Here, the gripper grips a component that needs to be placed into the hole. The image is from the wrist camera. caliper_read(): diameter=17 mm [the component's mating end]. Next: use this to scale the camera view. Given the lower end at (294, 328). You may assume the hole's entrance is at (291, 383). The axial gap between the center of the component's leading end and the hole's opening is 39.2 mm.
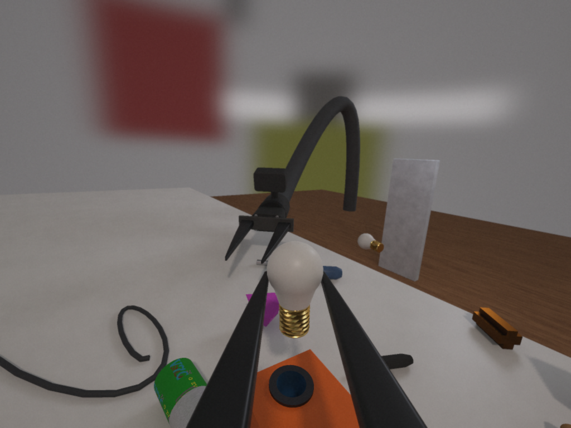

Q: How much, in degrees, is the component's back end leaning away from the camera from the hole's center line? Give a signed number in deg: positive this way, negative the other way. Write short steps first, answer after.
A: Lower end at (294, 328)
30 mm back along its center line: (294, 278)
If it were straight, that would be at (297, 278)
The difference has a component of 0.4 px towards the camera
At about 0.92 px/mm, that's 0.4 / 0.92 = 0.4 mm
Its back end leans asin(0.4 / 30) = 1° that way, so its lower end points away from the camera
=> -1

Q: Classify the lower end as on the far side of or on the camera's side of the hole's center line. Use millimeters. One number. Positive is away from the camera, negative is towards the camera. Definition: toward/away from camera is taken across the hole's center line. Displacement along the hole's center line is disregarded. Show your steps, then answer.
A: Lower end at (294, 328), hole at (291, 383)
Gap along the axis ≈ 39.2 mm
Pushed straight in, it lands at (290, 385)
Its miss has a component of 2.7 px towards the camera
Scale that way ≈ 1.51 px/mm
Offset = 2.7 / 1.51 = 1.8 mm
=> -1.8
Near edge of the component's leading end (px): (293, 338)
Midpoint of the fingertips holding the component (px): (294, 273)
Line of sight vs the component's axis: 51°
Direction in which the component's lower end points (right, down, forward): [0.00, 0.97, 0.24]
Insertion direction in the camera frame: [-0.04, 0.97, 0.23]
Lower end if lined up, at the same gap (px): (294, 326)
